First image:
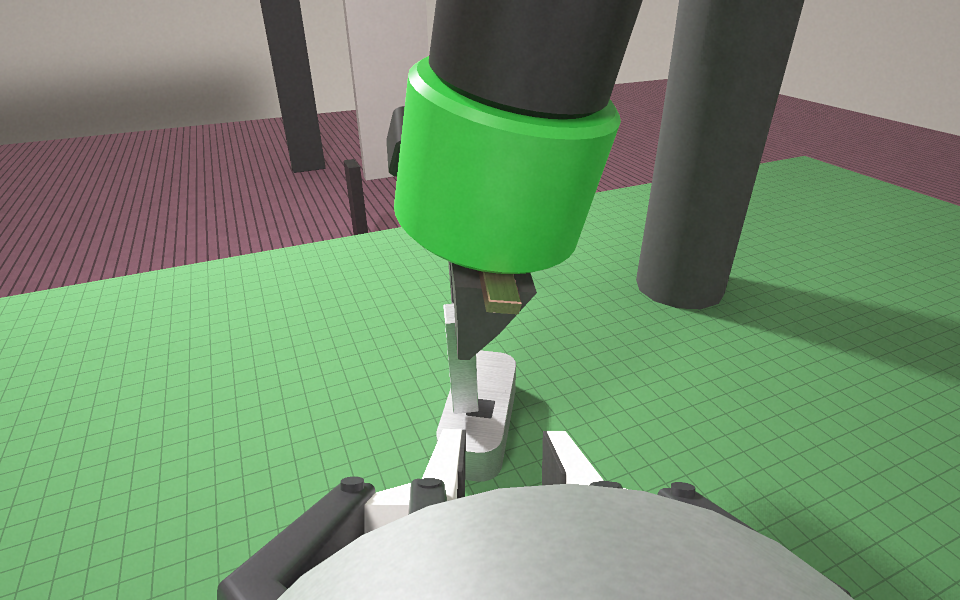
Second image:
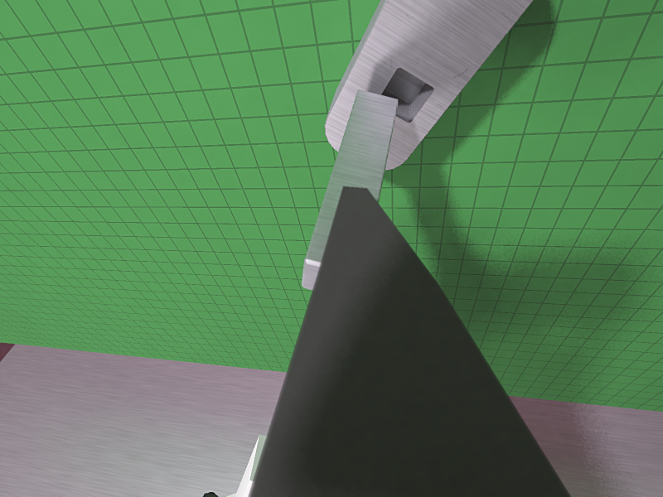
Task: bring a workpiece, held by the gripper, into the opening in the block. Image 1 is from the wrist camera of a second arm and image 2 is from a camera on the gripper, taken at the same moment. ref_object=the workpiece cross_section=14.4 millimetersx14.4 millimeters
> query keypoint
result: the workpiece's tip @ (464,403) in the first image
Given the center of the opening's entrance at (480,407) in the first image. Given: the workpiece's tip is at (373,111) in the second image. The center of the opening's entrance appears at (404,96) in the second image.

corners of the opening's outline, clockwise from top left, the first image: (470,397), (495,400), (491,418), (465,415)
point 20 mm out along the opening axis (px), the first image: (480,381)
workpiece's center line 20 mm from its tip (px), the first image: (463,380)
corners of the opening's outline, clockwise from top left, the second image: (398,66), (435,88), (409,123), (375,104)
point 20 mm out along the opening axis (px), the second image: (402,124)
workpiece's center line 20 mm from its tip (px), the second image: (364,148)
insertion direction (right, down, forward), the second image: [0.16, -0.74, 0.65]
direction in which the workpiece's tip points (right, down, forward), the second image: [0.21, -0.81, 0.54]
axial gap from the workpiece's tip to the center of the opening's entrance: 8 mm
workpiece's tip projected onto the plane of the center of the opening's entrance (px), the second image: (375,100)
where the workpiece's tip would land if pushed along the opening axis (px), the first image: (465,414)

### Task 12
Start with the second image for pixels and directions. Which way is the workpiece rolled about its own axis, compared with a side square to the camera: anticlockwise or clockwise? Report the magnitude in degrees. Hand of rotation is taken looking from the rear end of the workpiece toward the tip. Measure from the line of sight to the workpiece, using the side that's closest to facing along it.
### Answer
0°

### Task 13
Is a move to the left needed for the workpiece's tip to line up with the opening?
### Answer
no

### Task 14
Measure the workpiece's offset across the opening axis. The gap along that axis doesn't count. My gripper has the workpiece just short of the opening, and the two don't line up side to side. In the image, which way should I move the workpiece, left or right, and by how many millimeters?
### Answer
Right, 10 mm

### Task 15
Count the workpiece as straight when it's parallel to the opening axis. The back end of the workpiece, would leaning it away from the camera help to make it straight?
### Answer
No

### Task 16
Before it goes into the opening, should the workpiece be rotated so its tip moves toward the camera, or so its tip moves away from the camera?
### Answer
It should be rotated so its tip moves away from the camera.

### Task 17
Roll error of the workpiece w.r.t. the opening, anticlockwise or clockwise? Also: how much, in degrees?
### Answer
17° anticlockwise

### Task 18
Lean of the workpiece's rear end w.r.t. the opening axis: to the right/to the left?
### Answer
left

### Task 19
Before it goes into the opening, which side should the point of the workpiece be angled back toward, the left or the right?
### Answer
It should be angled back toward the left.

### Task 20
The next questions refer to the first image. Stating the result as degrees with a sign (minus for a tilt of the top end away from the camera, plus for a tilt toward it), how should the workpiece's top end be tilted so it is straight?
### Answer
-8°
